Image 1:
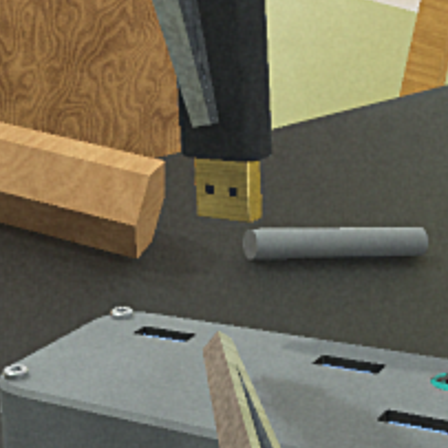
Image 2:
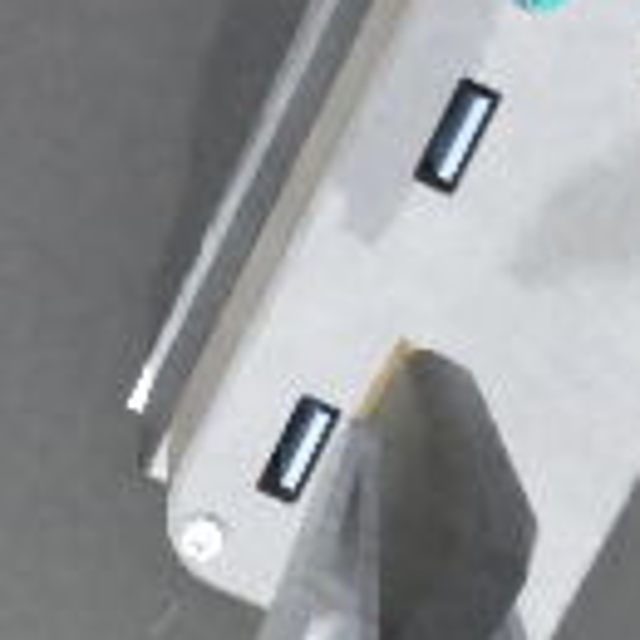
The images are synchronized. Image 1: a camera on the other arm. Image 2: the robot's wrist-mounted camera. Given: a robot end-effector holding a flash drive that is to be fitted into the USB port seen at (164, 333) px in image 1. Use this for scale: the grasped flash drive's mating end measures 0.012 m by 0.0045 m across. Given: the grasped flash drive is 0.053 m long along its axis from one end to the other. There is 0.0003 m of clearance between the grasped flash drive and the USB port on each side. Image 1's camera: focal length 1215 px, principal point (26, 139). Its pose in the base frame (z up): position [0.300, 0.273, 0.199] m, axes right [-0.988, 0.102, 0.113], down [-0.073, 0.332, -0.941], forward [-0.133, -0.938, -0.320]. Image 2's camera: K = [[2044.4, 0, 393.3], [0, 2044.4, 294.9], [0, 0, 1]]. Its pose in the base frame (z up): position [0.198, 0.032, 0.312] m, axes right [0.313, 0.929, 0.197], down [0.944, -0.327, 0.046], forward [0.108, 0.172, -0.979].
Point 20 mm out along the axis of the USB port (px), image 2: (308, 515)
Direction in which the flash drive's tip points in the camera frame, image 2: [-0.09, -0.26, 0.96]
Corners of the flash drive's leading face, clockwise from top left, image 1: (196, 216), (209, 211), (262, 217), (250, 223)
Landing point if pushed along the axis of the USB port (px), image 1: (236, 346)
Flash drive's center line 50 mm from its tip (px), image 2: (450, 605)
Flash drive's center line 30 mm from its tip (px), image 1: (221, 62)
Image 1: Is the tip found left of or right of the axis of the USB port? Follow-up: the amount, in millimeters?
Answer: Right, 14.1 mm
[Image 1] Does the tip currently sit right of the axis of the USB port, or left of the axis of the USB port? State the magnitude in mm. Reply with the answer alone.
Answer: Right, 14.1 mm
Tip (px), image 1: (229, 216)
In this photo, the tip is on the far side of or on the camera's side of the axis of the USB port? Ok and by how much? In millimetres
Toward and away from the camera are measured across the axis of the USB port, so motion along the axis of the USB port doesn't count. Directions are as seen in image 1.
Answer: Camera's side, 8.8 mm
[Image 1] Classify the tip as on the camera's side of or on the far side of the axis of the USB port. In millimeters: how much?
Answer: Camera's side, 8.8 mm
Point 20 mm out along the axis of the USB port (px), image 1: (158, 239)
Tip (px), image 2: (389, 397)
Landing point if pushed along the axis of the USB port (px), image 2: (367, 322)
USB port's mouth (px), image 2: (298, 450)
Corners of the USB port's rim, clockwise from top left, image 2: (302, 392), (343, 410), (294, 506), (253, 489)
